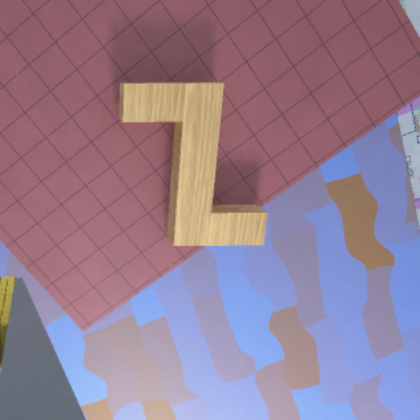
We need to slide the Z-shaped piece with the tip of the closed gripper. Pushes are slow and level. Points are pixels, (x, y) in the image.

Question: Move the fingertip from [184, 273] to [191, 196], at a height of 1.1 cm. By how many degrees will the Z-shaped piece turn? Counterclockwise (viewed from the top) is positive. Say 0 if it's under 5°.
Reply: 0
